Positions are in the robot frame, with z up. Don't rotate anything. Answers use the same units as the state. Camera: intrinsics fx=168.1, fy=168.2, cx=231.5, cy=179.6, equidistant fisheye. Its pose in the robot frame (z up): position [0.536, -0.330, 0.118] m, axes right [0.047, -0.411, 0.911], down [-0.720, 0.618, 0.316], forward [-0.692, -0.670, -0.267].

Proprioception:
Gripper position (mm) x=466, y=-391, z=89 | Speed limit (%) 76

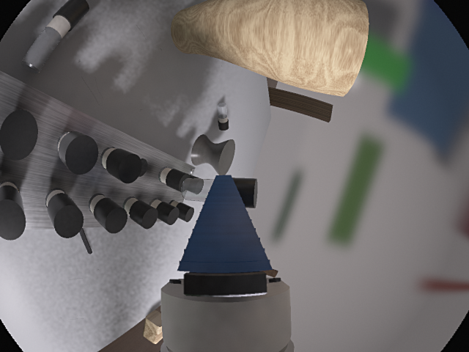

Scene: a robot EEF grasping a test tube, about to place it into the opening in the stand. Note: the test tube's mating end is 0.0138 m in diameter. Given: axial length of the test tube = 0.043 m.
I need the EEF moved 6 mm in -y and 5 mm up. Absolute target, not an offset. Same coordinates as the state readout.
x=466, y=-397, z=94
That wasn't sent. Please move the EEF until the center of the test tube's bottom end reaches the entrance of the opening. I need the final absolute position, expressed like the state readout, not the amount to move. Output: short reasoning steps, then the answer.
Now at x=466, y=-391, z=89
Move by x=1, y=0, z=-45
x: 466 + 1 = 467
y: -391 + 0 = -391
z: 89 - 45 = 44
So: x=467, y=-391, z=44
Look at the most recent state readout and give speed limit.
76%
